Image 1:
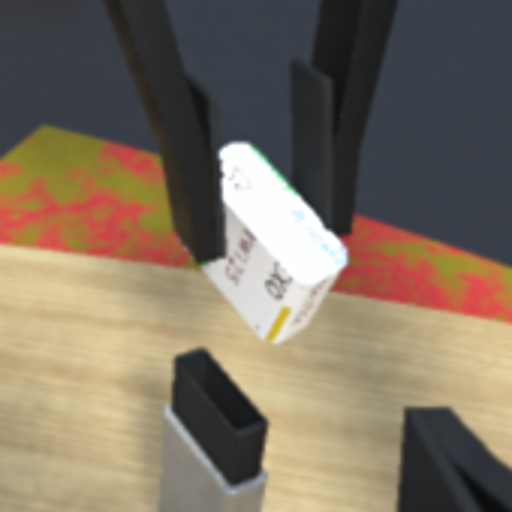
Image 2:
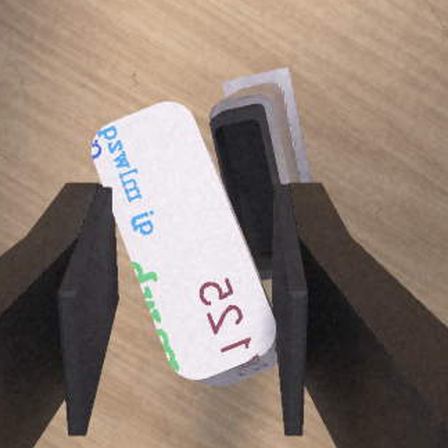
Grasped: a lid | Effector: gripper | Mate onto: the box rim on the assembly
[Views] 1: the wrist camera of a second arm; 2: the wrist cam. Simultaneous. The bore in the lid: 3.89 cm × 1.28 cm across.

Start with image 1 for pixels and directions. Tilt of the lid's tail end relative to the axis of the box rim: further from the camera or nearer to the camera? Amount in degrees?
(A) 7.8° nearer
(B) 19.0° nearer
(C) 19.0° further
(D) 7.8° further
B

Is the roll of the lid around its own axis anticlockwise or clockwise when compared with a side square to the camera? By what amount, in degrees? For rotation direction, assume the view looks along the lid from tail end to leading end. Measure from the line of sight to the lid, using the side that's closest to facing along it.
29.7° clockwise

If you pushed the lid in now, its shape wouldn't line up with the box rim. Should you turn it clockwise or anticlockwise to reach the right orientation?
Turn it clockwise.

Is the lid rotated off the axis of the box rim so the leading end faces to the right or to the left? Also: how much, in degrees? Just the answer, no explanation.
10.1° left

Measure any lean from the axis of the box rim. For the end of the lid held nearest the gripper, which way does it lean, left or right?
right

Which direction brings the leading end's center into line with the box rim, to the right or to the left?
left

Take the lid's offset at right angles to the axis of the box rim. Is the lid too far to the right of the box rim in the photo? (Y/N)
Y

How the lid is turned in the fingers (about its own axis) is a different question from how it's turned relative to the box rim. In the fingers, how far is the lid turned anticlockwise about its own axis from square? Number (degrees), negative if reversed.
+21.3

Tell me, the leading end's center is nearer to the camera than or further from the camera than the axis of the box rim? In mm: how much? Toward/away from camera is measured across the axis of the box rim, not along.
10.3 mm further

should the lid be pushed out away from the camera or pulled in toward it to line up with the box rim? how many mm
pulled in toward the camera, 10.3 mm
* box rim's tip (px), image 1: (220, 389)
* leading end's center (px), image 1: (243, 275)
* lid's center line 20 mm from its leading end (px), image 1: (261, 235)
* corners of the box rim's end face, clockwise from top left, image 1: (171, 356), (203, 345), (271, 424), (238, 437)
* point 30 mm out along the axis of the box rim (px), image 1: (229, 309)
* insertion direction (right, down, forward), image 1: [-0.07, 0.65, 0.76]
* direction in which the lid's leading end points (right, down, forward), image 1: [-0.21, 0.34, 0.92]
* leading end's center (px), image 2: (206, 268)
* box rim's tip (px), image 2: (252, 197)
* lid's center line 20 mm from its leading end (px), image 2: (191, 249)
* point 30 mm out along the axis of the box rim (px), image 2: (243, 220)
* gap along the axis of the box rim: 34.2 mm
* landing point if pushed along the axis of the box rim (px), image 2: (221, 234)
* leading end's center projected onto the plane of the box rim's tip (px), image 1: (232, 366)
